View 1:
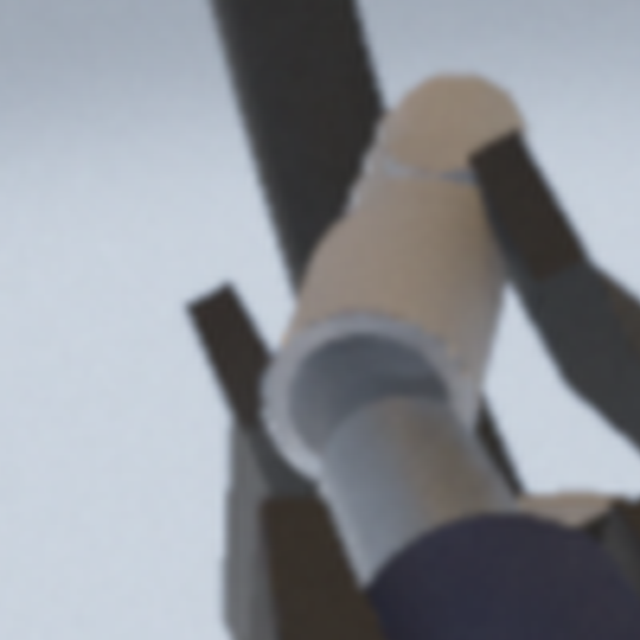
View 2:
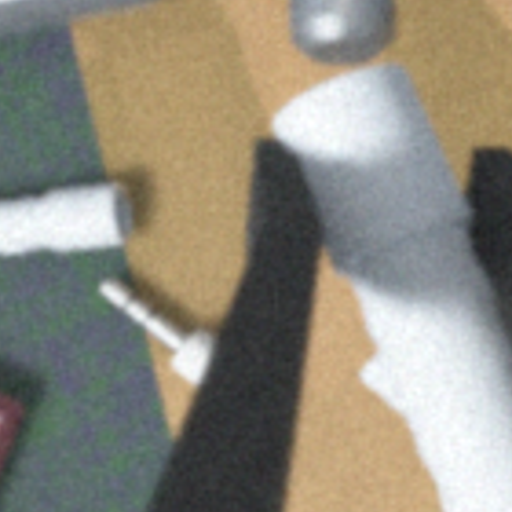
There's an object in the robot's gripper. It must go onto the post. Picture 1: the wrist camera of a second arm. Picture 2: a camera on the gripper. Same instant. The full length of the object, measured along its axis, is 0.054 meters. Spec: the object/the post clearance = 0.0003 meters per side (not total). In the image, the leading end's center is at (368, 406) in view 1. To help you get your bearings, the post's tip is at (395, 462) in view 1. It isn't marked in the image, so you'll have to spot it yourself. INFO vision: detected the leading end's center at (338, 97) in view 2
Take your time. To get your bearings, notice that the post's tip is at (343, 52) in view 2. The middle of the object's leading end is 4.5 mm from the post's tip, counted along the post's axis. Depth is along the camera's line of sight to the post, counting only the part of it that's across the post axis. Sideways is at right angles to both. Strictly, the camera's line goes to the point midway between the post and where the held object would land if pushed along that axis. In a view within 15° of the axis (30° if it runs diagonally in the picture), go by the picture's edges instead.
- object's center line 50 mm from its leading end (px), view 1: (451, 156)
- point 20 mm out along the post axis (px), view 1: (353, 379)
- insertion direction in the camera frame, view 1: [0.01, 0.45, -0.89]
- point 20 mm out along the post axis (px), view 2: (347, 209)
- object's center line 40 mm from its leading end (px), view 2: (471, 403)
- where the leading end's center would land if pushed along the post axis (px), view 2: (337, 63)
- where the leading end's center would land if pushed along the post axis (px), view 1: (377, 426)
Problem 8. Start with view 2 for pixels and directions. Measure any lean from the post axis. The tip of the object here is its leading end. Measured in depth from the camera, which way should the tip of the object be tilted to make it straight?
Away from the camera
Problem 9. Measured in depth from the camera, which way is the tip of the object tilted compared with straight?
Toward the camera
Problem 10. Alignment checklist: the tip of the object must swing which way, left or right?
right
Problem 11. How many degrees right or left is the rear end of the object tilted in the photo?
21° right.
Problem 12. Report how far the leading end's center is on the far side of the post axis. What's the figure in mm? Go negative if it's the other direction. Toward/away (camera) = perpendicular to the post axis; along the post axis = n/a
4
